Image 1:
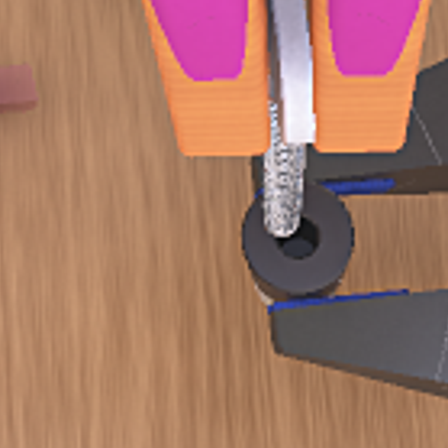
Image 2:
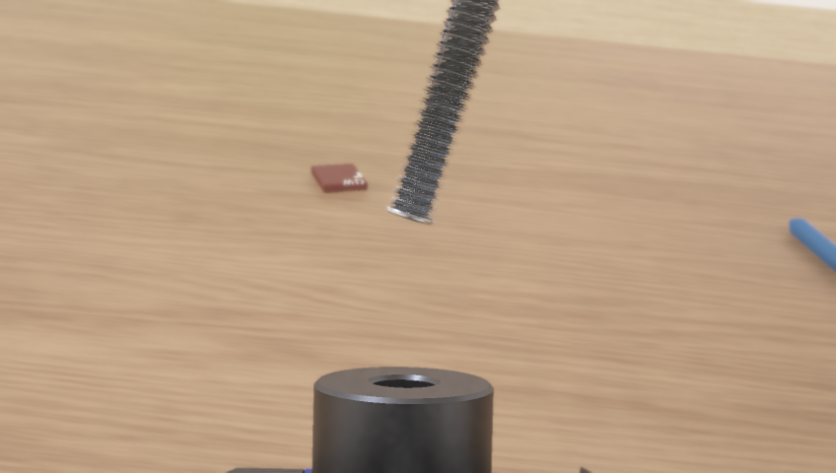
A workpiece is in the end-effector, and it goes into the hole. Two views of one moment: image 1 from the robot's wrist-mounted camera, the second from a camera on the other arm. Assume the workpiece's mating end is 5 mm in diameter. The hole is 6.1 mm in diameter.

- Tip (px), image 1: (281, 220)
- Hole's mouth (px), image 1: (297, 236)
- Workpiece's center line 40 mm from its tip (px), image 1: (287, 47)
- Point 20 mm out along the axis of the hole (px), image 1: (298, 213)
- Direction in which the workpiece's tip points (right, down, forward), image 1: [-0.05, 0.33, 0.94]
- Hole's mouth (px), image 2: (403, 381)
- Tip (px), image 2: (409, 218)
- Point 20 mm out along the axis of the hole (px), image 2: (409, 168)
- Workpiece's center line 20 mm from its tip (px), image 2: (471, 16)
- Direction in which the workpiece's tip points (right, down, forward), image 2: [-0.29, 0.95, 0.08]
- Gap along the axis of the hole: 15.3 mm
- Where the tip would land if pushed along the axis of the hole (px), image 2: (405, 376)
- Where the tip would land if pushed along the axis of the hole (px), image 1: (282, 237)

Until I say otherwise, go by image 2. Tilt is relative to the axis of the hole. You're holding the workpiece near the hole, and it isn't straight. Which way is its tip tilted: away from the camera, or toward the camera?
away

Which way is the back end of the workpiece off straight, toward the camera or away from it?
Toward the camera, by 4°.

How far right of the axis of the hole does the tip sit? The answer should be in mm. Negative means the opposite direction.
0.1

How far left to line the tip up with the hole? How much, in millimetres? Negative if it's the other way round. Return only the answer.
0.1

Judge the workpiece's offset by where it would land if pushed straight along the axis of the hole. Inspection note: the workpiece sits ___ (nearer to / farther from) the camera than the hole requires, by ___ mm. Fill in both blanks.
Farther from, 2.2 mm

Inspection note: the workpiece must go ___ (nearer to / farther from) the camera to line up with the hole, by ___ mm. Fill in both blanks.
Nearer to, 2.2 mm
